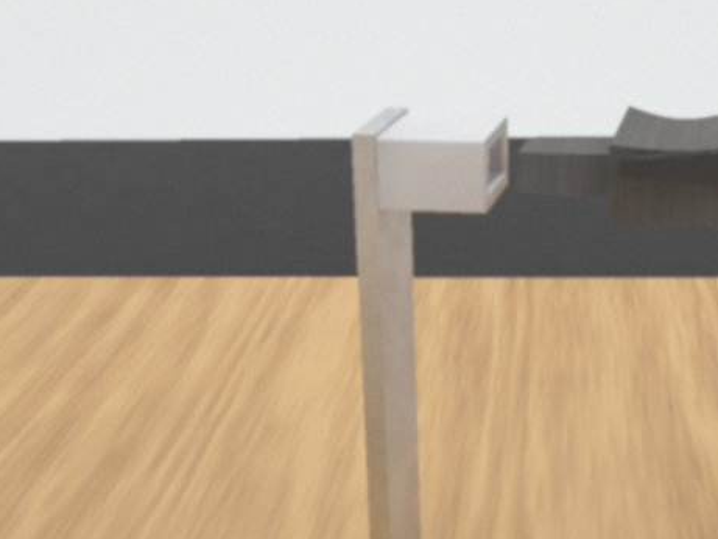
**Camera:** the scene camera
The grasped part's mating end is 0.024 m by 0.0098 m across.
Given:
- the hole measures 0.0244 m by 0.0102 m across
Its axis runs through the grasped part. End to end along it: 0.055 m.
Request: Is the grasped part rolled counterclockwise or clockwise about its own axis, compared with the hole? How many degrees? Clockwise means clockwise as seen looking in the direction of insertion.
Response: 0°

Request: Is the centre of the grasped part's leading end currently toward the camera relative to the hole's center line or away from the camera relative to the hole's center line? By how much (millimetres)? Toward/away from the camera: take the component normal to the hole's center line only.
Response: Unclear from this view: probably between 1.0 mm toward and 9.0 mm away. A closer look or another angle would help.

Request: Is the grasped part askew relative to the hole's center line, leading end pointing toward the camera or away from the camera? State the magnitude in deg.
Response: 0°

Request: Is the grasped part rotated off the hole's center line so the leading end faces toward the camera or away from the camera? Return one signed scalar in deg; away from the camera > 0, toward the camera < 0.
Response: 0

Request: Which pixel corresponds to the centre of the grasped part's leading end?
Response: (522, 163)

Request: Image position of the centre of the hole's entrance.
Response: (496, 163)

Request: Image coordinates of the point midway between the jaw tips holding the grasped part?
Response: (632, 154)

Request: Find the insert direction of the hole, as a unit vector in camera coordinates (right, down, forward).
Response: [-0.98, -0.05, 0.21]

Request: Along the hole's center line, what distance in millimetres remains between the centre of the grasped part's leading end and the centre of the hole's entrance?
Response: 6.9 mm

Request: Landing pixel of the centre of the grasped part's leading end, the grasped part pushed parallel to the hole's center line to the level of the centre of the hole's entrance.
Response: (496, 163)

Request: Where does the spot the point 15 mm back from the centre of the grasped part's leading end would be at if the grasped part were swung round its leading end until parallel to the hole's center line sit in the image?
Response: (581, 165)
